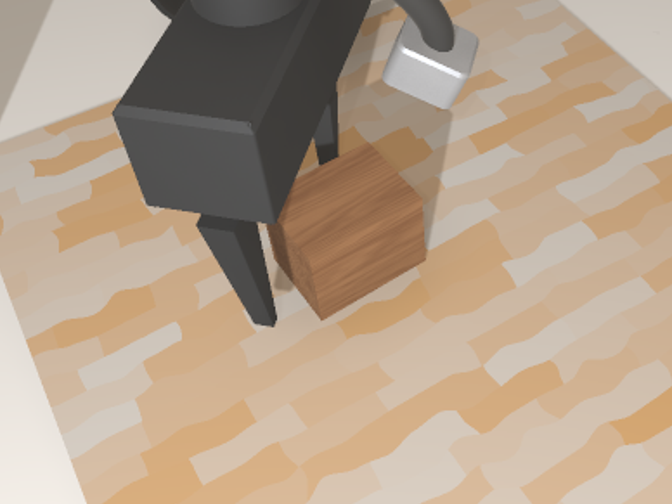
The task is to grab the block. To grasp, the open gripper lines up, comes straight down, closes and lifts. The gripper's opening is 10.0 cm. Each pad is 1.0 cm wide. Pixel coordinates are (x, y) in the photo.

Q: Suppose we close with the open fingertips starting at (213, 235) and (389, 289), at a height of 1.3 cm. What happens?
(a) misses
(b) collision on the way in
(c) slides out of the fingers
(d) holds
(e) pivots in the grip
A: c
